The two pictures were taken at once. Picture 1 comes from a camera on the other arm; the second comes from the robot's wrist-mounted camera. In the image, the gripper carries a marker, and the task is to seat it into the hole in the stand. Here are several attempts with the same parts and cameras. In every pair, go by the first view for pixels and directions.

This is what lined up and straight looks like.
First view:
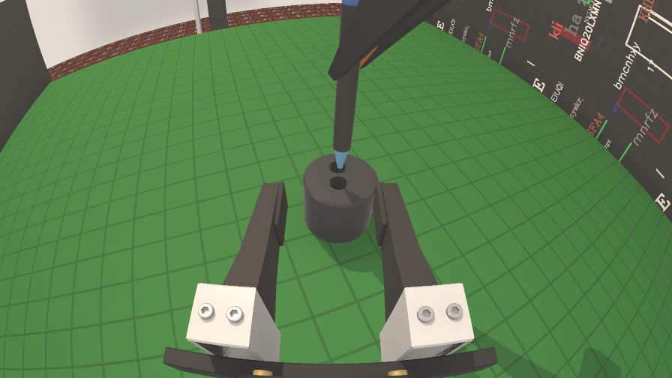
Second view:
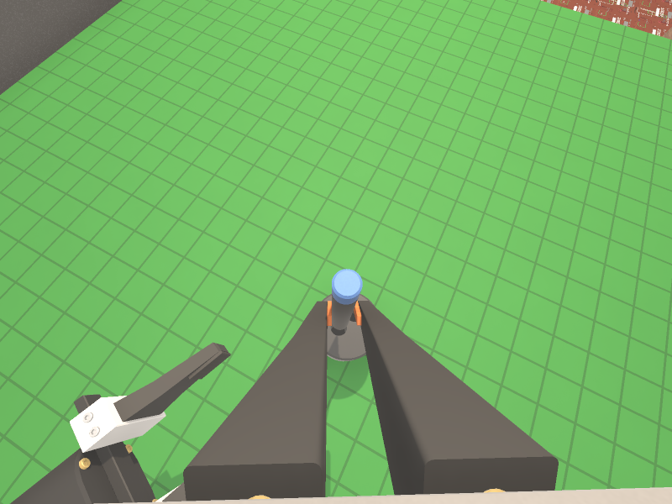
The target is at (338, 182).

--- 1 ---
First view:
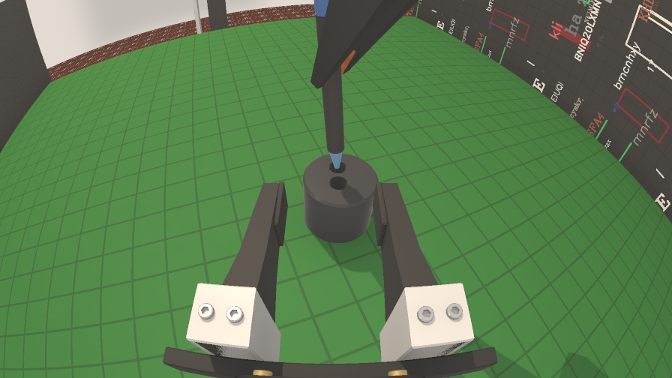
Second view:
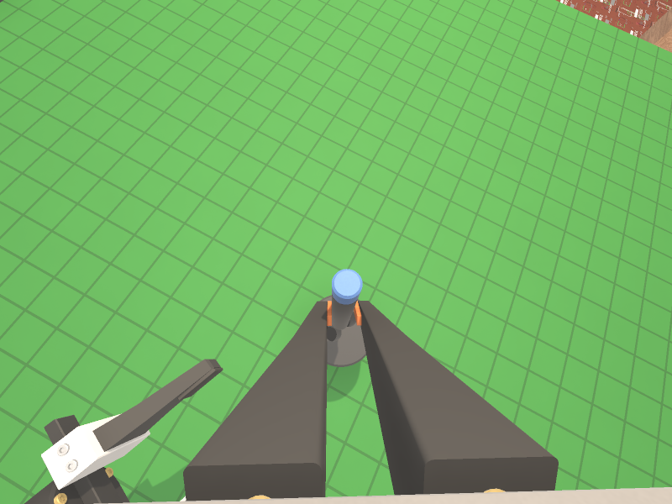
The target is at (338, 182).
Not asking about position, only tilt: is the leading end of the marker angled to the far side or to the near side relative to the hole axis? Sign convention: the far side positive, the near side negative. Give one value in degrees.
1.8
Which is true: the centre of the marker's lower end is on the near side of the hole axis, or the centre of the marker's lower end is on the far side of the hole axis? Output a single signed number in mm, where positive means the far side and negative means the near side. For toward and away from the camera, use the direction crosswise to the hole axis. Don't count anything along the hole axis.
6.7
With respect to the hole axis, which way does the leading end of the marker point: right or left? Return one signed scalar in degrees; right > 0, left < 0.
5.7
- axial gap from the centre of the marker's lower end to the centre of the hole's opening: 3.7 mm

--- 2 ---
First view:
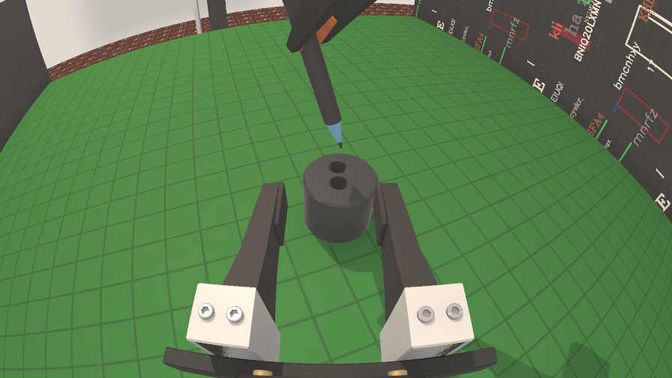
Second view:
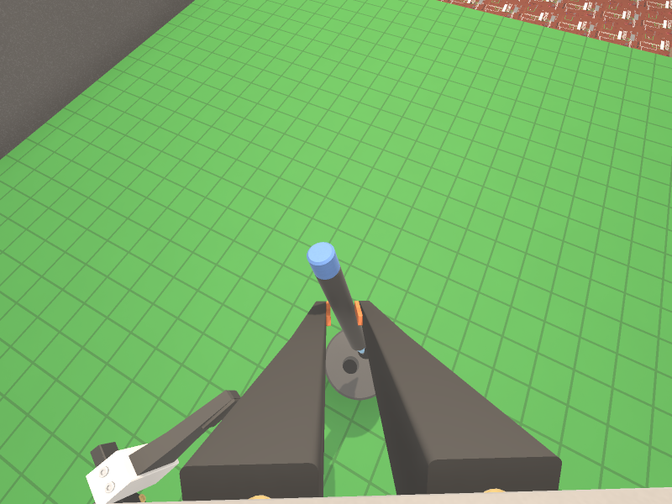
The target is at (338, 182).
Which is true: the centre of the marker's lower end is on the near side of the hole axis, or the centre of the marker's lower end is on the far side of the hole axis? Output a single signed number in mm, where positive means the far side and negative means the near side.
11.2
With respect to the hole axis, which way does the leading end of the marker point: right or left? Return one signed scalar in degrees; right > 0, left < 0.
17.1
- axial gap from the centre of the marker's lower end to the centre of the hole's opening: 24.4 mm

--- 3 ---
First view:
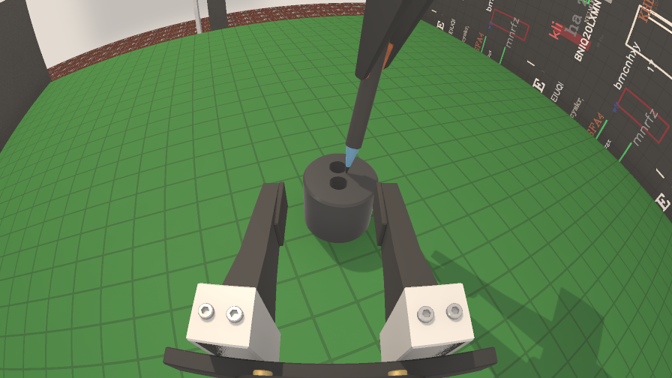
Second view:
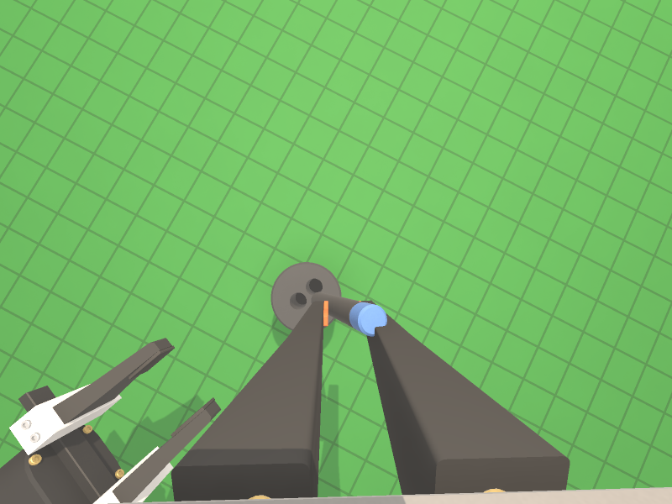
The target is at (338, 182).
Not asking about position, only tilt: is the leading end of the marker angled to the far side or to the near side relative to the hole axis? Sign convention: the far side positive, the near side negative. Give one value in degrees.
-11.7
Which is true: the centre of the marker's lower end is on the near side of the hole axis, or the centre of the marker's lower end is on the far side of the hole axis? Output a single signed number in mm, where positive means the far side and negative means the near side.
11.4
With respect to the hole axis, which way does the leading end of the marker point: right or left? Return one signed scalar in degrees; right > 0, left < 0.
-7.1
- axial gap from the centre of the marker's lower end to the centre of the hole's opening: 0.3 mm

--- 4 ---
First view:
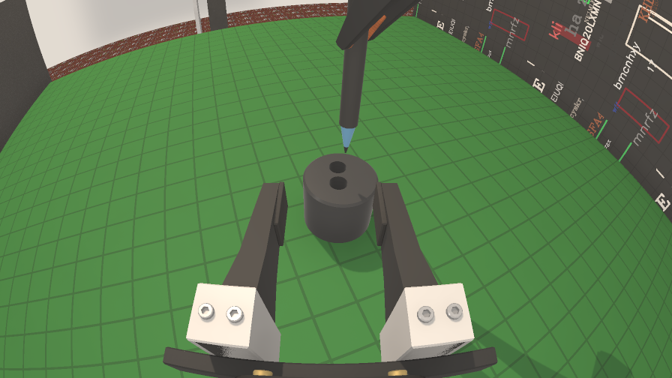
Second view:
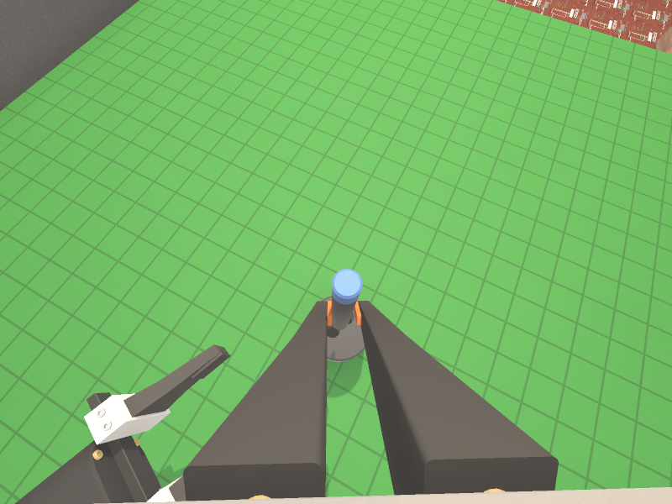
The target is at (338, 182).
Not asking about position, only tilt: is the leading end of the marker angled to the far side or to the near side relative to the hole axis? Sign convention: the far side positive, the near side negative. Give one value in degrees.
0.0
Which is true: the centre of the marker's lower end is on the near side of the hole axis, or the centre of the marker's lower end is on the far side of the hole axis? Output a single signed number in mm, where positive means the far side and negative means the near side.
4.5
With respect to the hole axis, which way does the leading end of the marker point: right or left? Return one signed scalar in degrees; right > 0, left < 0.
0.0
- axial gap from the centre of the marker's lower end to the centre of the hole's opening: 26.2 mm

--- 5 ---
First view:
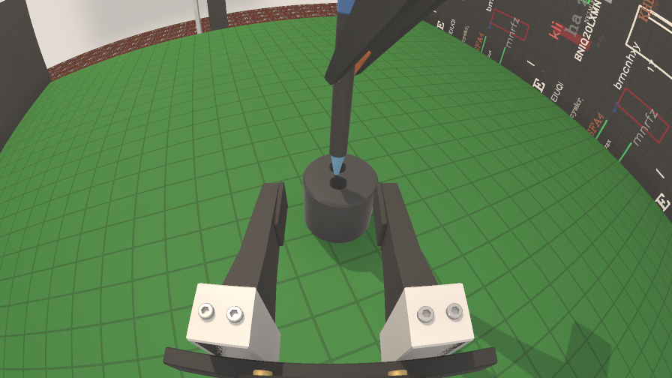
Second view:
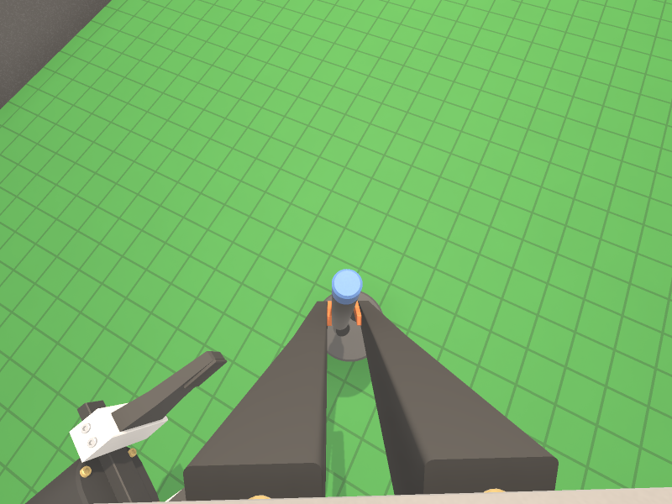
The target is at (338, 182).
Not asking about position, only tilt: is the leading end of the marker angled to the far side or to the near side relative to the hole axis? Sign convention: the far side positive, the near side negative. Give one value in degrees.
-5.2
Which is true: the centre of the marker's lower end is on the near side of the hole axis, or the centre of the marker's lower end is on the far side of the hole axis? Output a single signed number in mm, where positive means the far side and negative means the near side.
-0.7
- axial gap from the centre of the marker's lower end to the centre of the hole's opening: 3.5 mm
